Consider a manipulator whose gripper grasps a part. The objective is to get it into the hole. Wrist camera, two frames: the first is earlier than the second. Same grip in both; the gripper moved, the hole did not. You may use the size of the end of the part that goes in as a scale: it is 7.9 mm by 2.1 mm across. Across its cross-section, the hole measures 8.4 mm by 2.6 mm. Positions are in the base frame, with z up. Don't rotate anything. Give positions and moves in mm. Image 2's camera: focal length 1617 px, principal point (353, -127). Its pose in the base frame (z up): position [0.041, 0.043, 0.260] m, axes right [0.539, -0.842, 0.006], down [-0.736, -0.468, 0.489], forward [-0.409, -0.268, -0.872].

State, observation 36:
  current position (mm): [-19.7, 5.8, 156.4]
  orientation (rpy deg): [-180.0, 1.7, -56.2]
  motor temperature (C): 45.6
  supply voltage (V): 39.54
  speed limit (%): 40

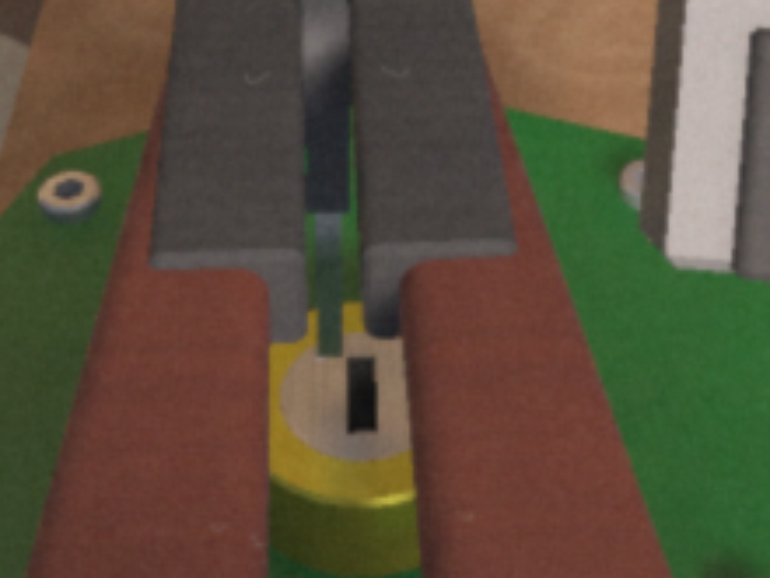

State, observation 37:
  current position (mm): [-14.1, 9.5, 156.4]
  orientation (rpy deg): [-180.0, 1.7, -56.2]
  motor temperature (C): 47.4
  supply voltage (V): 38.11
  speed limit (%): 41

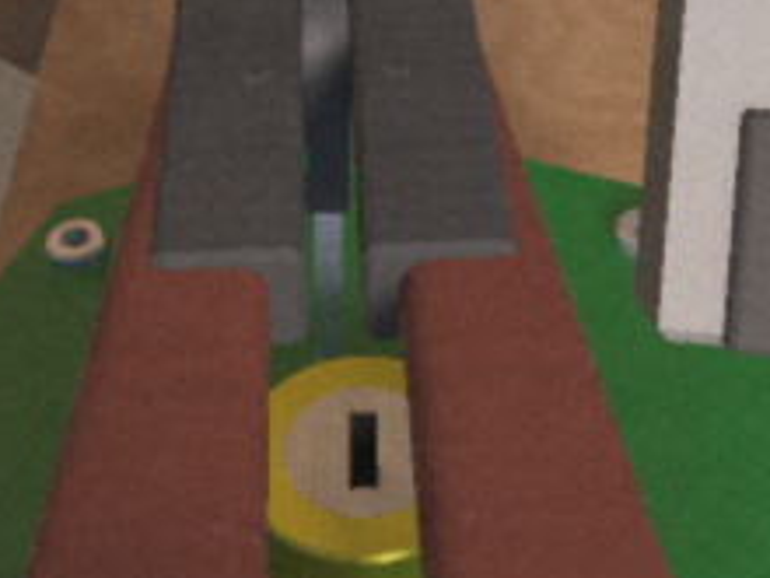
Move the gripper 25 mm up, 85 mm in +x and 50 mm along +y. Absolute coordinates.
[70.9, 59.5, 181.4]
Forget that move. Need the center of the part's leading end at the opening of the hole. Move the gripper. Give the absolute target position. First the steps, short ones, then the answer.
Now at [-14.1, 9.5, 156.4]
Move by [-7.9, -8.4, 0.9]
x: -14.1 - 7.9 = -22.0
y: 9.5 - 8.4 = 1.1
z: 156.4 + 0.9 = 157.3
So: [-22.0, 1.1, 157.3]
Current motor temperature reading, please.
47.4 C
